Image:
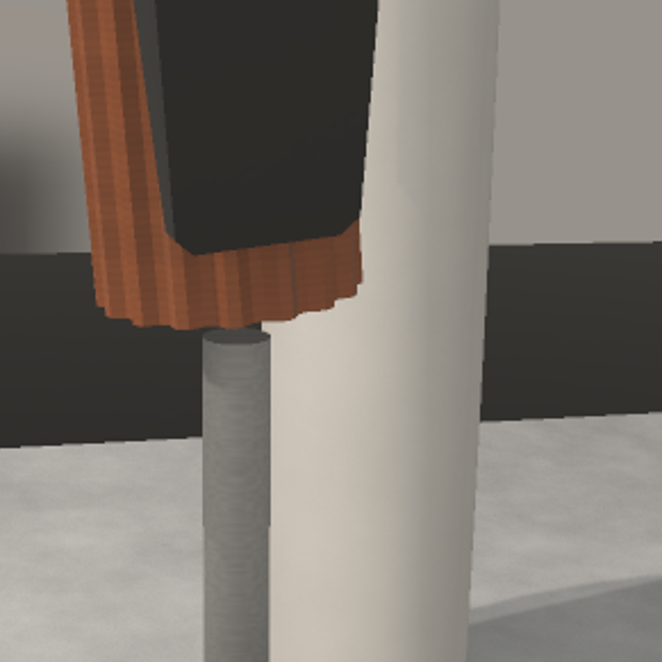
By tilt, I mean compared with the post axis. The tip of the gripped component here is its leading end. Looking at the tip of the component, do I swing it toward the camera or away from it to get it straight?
Toward
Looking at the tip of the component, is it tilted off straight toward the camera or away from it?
Away
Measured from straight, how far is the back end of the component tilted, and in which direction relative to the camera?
2.8°, toward the camera
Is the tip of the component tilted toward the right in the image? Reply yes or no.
yes
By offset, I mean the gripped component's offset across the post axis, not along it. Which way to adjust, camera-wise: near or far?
Near.
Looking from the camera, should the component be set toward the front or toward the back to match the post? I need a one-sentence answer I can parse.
It should be set toward the front.
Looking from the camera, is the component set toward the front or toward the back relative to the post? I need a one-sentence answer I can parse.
It is set toward the back.
